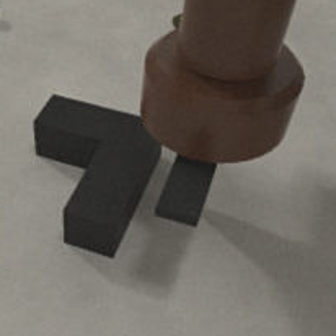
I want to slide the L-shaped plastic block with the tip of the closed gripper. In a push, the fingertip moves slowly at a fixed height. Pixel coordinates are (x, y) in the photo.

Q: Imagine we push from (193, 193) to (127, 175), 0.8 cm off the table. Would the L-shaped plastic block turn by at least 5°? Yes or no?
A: No

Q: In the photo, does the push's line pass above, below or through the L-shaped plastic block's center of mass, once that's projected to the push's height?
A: Through it

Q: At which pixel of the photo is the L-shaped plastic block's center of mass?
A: (102, 163)

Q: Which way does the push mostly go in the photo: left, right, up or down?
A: left
